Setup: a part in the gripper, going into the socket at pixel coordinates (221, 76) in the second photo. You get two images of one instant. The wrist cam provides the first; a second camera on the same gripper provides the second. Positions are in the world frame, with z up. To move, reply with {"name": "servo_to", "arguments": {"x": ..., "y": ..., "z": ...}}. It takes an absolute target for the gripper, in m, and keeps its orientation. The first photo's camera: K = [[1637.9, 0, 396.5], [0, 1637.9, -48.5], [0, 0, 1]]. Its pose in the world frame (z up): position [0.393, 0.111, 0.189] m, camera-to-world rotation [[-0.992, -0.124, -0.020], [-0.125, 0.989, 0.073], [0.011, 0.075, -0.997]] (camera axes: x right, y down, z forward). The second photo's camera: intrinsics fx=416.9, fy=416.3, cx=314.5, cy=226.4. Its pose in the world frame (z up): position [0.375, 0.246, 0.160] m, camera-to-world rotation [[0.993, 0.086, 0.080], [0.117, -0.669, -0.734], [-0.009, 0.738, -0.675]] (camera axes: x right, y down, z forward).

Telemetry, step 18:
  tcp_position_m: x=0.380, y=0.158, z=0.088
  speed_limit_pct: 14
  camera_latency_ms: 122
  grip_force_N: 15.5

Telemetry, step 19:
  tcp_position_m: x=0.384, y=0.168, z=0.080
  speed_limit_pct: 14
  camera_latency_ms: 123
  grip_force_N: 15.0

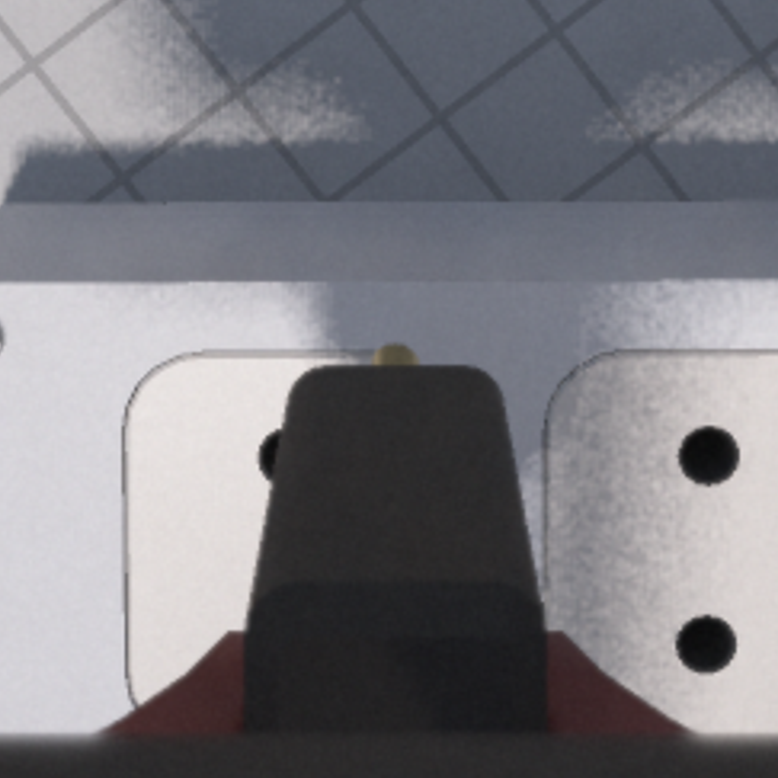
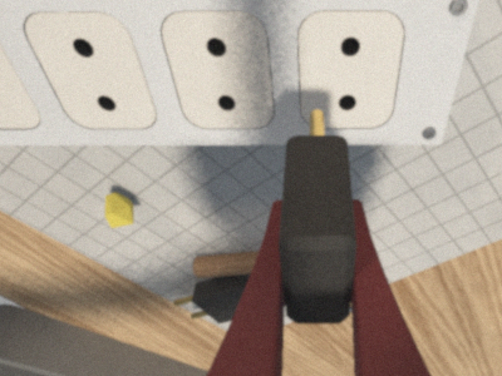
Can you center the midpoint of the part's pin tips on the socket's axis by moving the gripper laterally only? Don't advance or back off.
{"name": "servo_to", "arguments": {"x": 0.352, "y": 0.178, "z": 0.080}}
